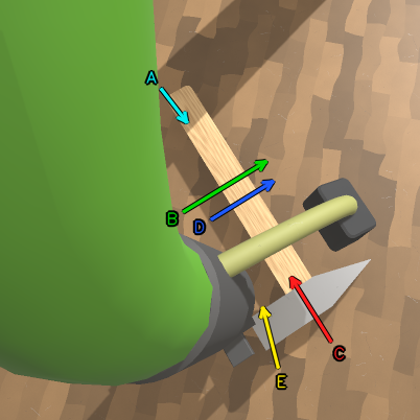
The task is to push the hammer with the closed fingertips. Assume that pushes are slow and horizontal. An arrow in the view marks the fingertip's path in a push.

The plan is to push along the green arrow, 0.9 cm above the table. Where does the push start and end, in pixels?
From (183, 211) to (265, 161)

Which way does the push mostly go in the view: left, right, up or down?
right

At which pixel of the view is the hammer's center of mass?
(296, 289)

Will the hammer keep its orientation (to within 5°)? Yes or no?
No
